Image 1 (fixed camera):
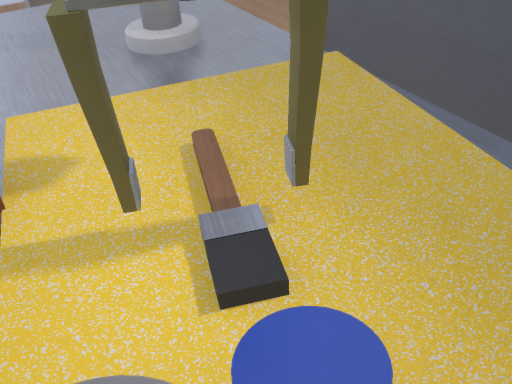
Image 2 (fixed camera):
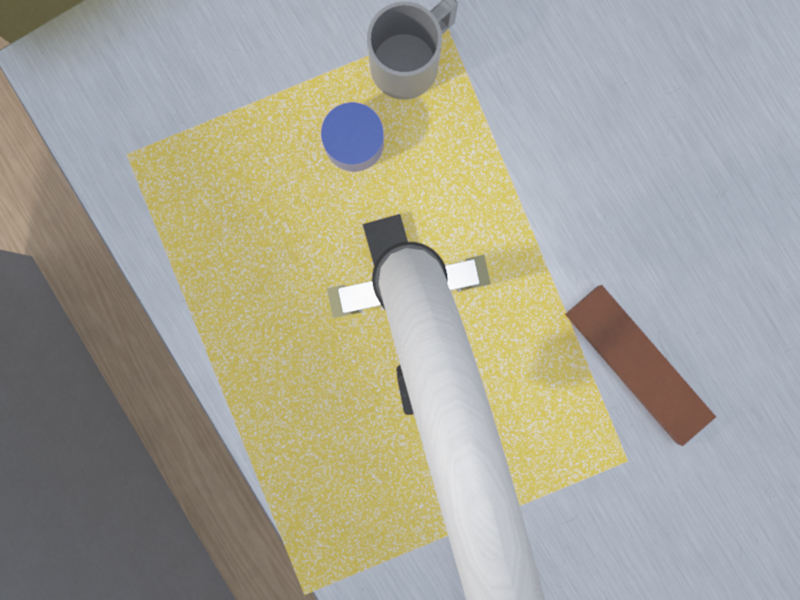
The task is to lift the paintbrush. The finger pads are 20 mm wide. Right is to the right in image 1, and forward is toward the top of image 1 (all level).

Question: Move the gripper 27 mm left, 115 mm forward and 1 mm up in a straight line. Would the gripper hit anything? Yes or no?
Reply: No
